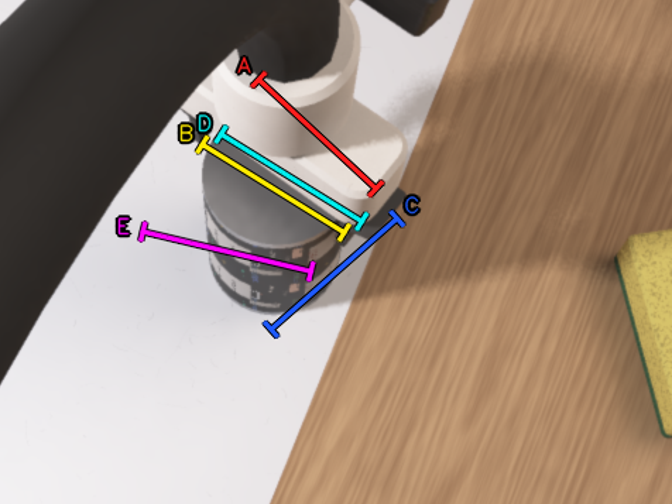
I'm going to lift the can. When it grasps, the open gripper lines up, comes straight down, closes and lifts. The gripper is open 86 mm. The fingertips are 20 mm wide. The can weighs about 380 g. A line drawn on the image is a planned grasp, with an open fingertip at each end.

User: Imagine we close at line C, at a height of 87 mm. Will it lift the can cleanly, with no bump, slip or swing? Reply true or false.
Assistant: false
